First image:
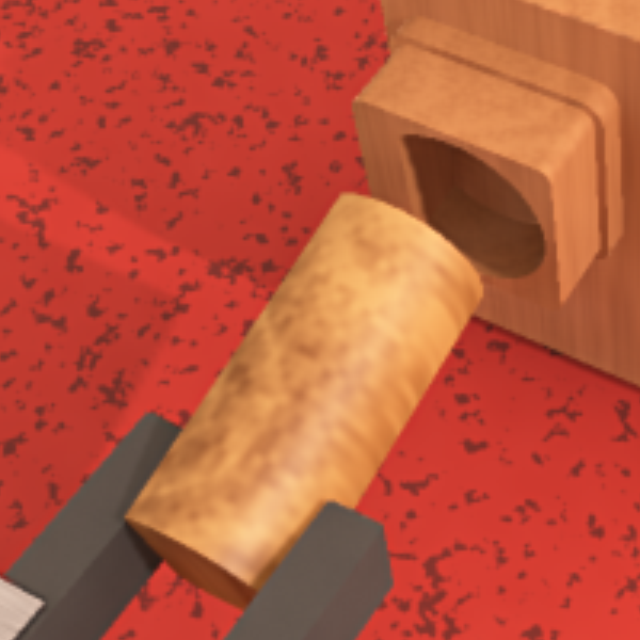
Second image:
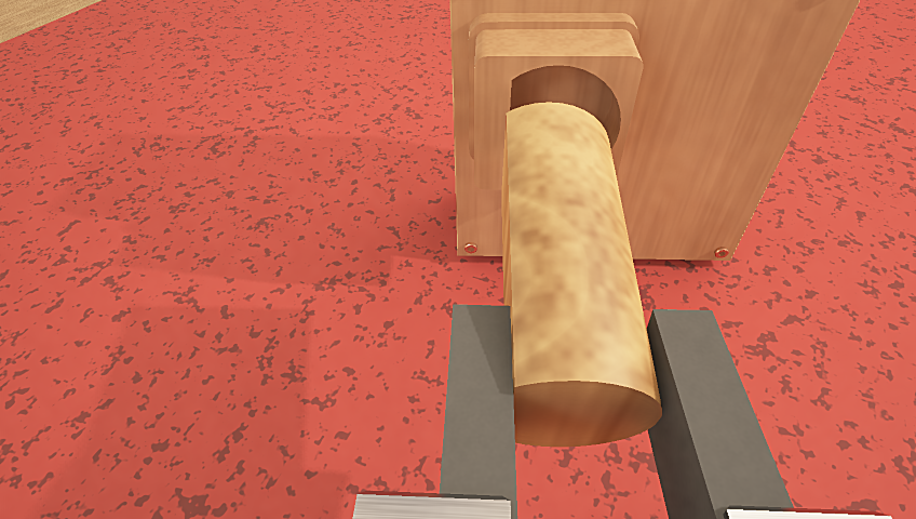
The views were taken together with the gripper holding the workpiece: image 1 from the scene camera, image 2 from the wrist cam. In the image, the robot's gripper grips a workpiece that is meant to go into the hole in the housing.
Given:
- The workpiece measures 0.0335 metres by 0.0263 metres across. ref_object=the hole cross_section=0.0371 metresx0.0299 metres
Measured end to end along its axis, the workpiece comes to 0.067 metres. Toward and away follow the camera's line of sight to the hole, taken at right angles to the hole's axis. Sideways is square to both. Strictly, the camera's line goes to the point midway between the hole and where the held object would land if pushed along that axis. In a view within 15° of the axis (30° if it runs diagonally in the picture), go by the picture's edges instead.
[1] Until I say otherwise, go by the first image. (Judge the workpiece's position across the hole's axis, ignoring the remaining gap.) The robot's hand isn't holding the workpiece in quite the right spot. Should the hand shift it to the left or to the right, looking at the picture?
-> It should shift it to the right.
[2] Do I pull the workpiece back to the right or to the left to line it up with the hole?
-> right
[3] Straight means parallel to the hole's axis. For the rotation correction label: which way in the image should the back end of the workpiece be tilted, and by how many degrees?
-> Left, 4.1°
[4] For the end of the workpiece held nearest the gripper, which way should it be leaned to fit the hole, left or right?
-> left
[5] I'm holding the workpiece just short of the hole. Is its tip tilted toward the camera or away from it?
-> Toward the camera.
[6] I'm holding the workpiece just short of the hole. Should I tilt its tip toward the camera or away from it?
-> Away from the camera.
